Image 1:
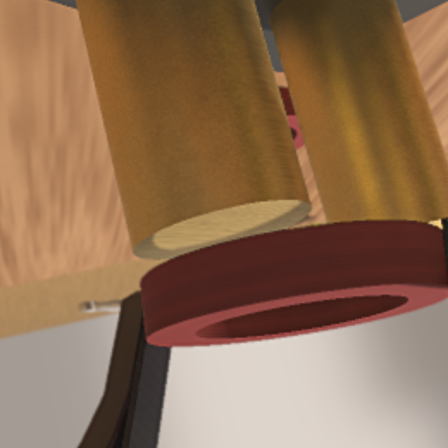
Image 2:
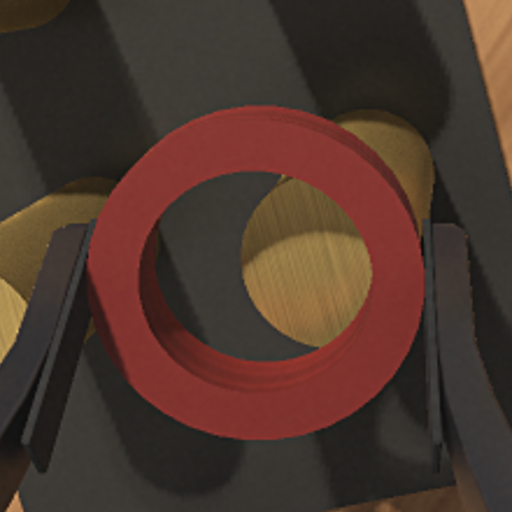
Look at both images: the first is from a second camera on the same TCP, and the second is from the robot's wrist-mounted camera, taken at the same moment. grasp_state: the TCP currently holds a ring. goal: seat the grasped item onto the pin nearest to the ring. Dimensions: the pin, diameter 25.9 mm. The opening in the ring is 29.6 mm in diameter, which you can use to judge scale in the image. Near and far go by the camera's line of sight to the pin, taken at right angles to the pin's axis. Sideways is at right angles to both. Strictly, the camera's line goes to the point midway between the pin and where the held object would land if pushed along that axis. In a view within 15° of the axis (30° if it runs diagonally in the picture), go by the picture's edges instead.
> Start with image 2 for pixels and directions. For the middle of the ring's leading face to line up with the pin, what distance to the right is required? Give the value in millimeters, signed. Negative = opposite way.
+8.2
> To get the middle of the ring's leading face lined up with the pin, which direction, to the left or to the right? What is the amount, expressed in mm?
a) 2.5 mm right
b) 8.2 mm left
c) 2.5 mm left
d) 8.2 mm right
d
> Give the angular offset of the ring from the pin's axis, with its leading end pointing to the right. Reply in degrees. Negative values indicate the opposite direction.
-6
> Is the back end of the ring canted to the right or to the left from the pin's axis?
Right
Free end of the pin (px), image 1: [223, 231]
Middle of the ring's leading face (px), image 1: [292, 260]
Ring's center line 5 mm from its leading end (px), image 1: [298, 296]
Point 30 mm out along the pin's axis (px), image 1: [277, 445]
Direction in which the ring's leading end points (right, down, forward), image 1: [-0.15, -0.95, 0.27]
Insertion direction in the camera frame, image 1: [-0.26, -0.93, 0.26]
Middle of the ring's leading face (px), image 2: [264, 259]
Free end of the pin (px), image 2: [330, 261]
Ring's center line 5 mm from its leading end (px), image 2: [258, 274]
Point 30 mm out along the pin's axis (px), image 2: [288, 356]
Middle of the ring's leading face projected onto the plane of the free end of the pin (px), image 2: [274, 243]
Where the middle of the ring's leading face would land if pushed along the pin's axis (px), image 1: [280, 216]
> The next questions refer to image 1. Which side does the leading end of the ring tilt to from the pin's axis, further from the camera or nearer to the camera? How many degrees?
1° further
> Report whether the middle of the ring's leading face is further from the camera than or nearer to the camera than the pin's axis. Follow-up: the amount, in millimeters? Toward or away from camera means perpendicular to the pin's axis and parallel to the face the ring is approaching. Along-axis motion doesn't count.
0.2 mm nearer
